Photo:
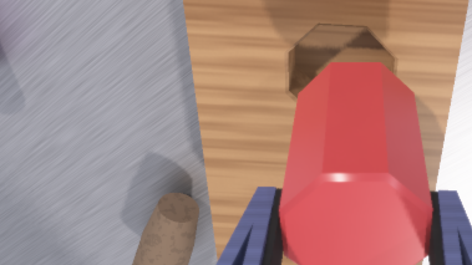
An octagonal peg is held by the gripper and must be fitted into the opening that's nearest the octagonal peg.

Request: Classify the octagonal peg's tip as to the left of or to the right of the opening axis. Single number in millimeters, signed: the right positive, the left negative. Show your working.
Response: Tip at [356, 111], opening at [340, 76]
Gap along the axis ≈ 19.4 mm
Pushed straight in, it lands at [358, 78]
Its miss has a component of 17.9 px to the right
Scale that way ≈ 3.22 px/mm
Offset = 17.9 / 3.22 = 5.6 mm
So: 5.6
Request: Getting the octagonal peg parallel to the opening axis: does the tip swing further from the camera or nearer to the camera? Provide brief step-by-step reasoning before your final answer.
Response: If it were straight, the octagonal peg would be seen about 33° from end-on
It's seen about 30° from end-on
Its back end leans 33 - 30 = 3° nearer to the camera, so its tip points further from the camera
So: Nearer
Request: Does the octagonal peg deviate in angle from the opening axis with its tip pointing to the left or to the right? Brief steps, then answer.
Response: Tip at [356, 111]
50 mm back along its center line: [355, 228]
If it were straight, that would be at [348, 234]
The difference has a component of 6.2 px to the right
At about 4.57 px/mm, that's 6.2 / 4.57 = 1.4 mm
Its back end leans asin(1.4 / 50) = 2° that way, so its tip points to the left
So: Left
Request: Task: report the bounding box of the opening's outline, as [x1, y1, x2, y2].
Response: [287, 26, 394, 121]
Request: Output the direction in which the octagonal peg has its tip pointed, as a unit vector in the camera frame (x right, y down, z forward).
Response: [0.02, -0.59, 0.81]
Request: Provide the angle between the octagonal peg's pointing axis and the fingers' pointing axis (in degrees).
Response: 7
